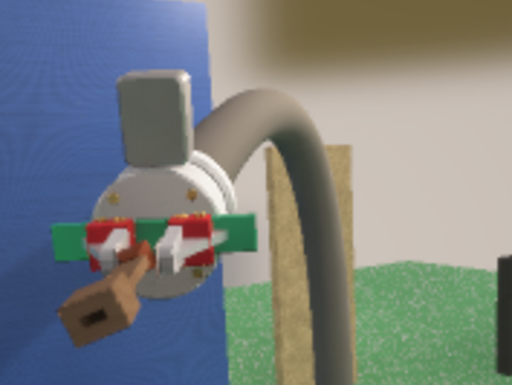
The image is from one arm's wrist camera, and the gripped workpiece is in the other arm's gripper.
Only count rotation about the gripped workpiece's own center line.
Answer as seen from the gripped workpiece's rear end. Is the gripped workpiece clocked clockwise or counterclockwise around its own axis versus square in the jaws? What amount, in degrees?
Clockwise, 20°
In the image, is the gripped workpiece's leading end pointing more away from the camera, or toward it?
Toward
